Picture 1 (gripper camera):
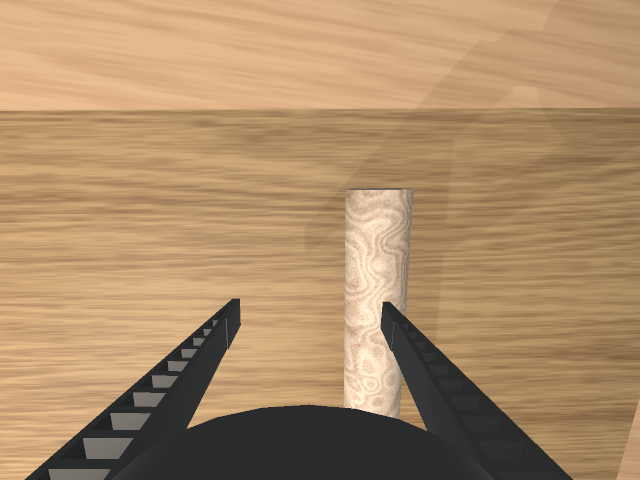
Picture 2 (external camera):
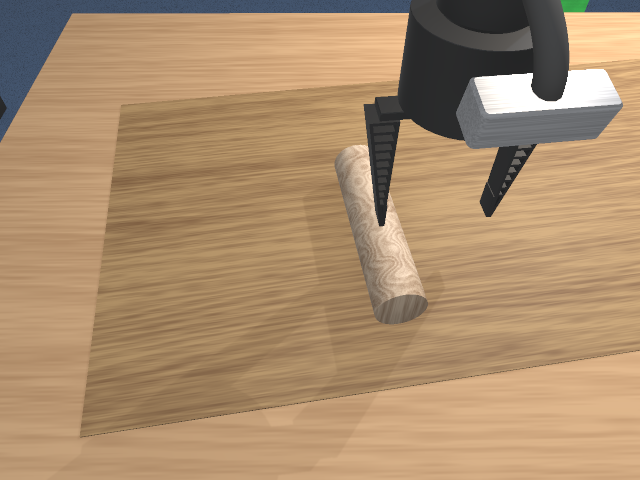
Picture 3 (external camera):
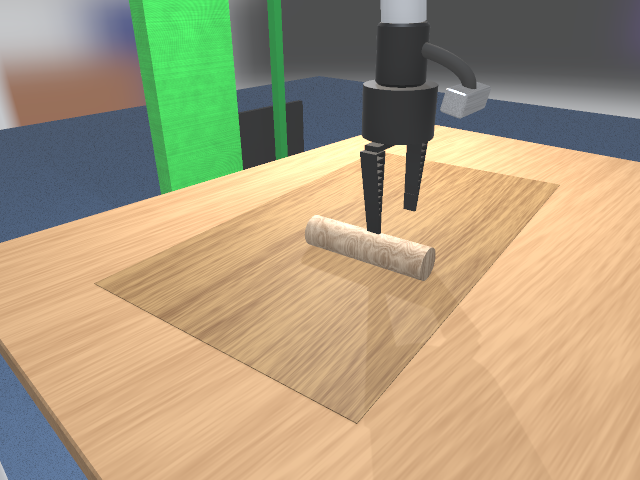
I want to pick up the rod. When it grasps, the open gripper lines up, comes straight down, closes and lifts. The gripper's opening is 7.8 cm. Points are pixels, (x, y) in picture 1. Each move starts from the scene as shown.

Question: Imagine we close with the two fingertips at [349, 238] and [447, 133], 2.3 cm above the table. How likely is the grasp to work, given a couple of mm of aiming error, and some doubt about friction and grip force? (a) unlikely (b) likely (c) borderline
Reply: a

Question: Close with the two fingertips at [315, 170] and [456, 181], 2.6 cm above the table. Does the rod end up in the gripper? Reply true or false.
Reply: false

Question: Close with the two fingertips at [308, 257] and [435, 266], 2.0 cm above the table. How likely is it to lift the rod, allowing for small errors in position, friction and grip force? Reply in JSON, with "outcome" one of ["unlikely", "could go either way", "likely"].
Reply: {"outcome": "likely"}

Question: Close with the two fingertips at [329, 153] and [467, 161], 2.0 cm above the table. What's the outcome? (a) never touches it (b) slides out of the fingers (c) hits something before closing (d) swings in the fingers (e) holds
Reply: a

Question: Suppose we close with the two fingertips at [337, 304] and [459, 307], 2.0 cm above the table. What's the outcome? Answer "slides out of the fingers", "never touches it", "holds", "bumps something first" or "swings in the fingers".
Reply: holds

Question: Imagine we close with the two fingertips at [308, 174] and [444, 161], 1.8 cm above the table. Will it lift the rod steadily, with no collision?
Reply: No.
